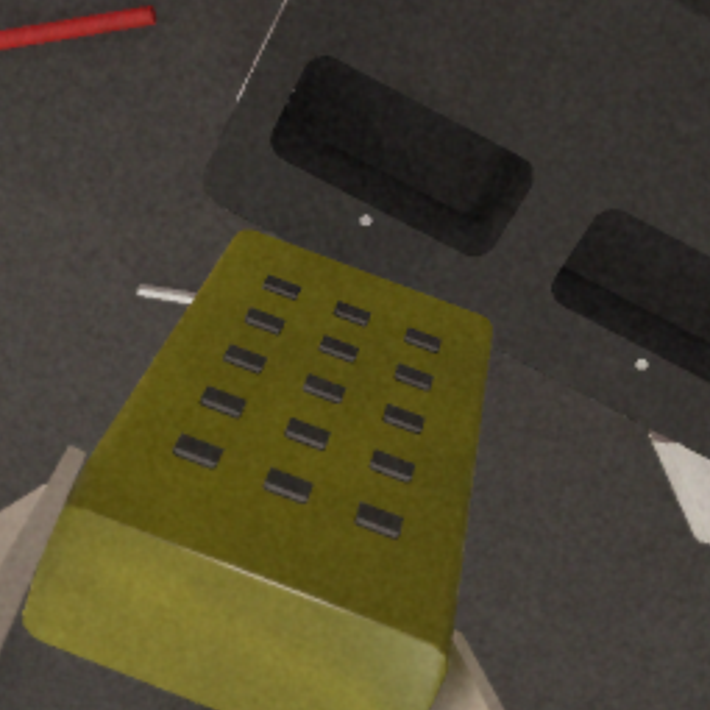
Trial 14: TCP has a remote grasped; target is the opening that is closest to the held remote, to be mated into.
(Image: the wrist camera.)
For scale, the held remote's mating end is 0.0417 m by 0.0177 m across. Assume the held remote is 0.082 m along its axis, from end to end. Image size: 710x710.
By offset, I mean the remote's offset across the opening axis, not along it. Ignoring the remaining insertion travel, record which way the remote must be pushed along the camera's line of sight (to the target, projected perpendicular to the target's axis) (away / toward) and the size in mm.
Toward, 14 mm
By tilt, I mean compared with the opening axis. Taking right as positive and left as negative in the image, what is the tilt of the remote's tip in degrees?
2.9°
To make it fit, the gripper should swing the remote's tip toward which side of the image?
Left
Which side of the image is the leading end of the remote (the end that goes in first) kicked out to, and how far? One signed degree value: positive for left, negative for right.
-2.9°
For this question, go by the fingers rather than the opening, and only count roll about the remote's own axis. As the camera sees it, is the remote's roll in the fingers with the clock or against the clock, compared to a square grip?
against the clock
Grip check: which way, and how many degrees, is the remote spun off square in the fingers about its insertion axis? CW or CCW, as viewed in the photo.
CCW 8.7°
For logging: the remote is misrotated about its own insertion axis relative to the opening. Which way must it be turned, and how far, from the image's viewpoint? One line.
clockwise 8.6 degrees
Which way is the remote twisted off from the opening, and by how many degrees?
Counterclockwise, 8.6°
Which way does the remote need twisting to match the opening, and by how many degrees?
Clockwise, 8.6°
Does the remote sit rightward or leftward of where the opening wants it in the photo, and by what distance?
Leftward, 2 mm
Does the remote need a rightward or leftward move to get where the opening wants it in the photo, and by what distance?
Rightward, 2 mm
